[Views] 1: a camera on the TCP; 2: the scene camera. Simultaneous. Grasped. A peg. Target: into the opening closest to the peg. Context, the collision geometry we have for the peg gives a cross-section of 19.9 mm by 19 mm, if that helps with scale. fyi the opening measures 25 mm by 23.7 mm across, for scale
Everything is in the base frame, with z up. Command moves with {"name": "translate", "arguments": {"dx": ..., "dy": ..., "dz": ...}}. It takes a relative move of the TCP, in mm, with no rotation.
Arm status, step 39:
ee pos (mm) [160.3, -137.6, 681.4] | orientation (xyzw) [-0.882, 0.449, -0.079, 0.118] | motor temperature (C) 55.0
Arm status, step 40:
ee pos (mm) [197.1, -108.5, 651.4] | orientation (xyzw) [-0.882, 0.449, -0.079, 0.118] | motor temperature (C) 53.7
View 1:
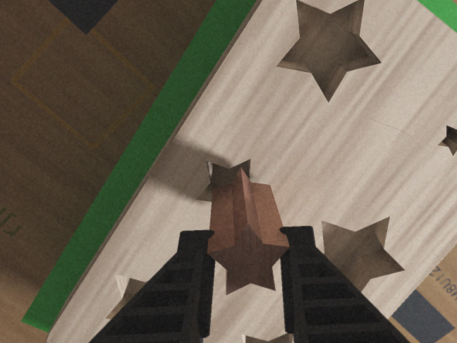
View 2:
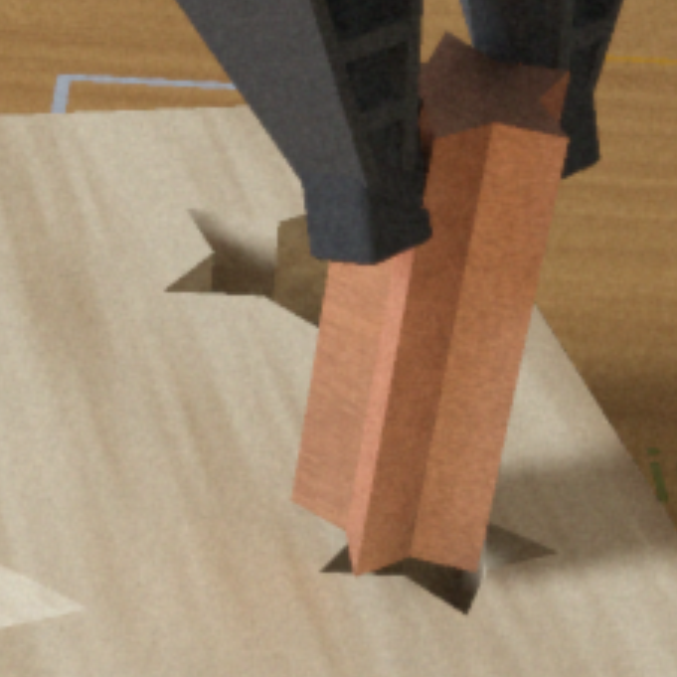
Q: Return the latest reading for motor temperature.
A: 53.7 C
